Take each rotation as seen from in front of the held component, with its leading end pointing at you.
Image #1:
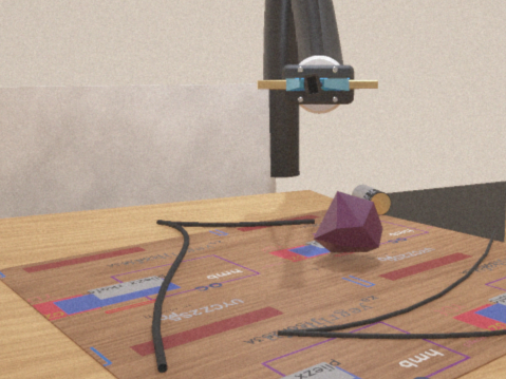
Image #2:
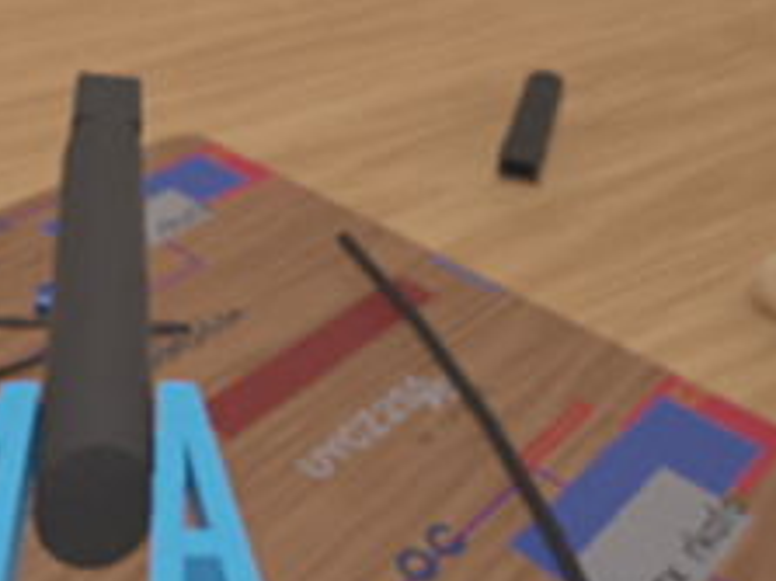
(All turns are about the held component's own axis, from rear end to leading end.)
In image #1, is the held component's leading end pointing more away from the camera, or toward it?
Toward

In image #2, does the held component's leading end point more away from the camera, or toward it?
Away

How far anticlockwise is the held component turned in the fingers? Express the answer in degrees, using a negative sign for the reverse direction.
9
